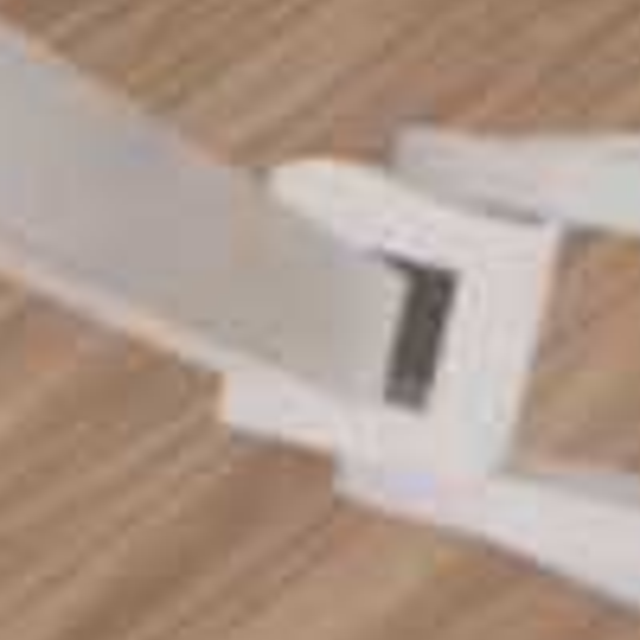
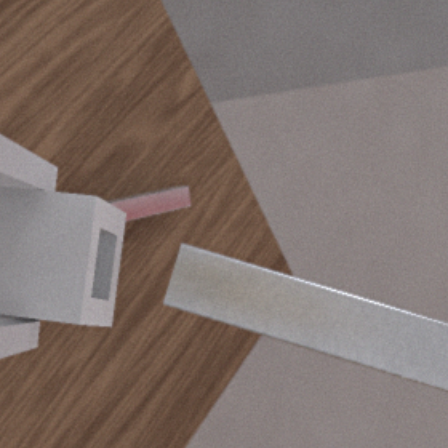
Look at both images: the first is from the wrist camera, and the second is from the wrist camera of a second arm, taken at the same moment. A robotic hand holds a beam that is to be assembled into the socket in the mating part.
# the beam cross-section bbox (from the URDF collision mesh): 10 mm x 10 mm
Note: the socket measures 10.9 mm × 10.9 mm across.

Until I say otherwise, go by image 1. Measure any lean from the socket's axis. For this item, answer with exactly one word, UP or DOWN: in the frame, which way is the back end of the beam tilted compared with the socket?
UP
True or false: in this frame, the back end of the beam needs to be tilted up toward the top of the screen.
False
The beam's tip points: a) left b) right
b
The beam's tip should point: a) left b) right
a
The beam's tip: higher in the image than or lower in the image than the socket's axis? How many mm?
Higher, 0.4 mm
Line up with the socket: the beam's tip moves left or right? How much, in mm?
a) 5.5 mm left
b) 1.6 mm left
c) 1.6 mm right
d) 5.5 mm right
c
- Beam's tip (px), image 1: [325, 329]
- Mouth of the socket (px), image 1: [372, 325]
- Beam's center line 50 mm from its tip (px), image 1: [108, 214]
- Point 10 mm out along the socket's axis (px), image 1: [350, 334]
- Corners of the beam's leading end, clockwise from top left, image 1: [275, 247], [408, 274], [376, 413], [242, 384]
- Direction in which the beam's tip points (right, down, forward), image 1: [0.30, 0.20, 0.93]
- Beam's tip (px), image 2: [174, 274]
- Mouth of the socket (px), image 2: [104, 265]
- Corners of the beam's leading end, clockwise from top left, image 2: [181, 242], [184, 245], [167, 303], [162, 304]
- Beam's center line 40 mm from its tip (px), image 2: [419, 348]
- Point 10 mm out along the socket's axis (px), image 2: [165, 272]
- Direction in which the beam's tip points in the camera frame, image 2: [-0.95, -0.29, 0.07]
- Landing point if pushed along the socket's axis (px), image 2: [107, 266]
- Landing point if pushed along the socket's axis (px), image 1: [350, 319]
